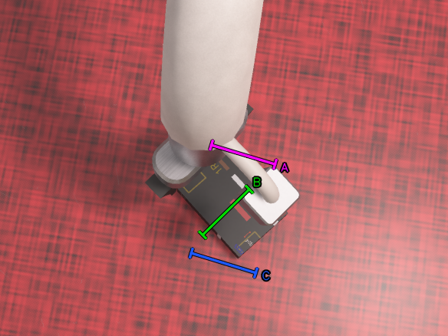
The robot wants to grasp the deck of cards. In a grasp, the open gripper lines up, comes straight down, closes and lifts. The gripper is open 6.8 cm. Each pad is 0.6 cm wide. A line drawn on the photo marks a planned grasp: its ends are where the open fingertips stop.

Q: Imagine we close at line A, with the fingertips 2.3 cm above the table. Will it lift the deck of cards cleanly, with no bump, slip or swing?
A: No
